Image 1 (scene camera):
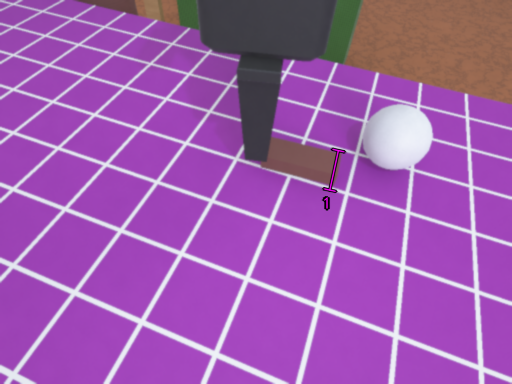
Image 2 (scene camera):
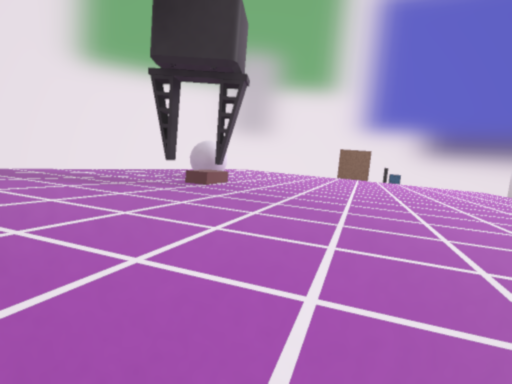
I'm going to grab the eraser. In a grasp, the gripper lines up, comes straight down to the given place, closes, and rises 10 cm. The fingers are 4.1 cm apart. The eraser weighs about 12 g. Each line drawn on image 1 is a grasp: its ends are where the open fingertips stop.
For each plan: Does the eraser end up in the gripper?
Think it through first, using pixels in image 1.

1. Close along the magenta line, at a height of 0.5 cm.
Open fingertips: (329, 190) and (338, 150)
Way in: clear.
The fingers overlap it by 0.7 cm from their tips.
Width at the pads: 2.1 cm
Once gripped, the pads press on it head-on.
Weight: about 12 g
Center of mass: (300, 160), 2.4 cm horizontally from the middle of where it's gripped
The pads can hold that.
Answer: Yes.
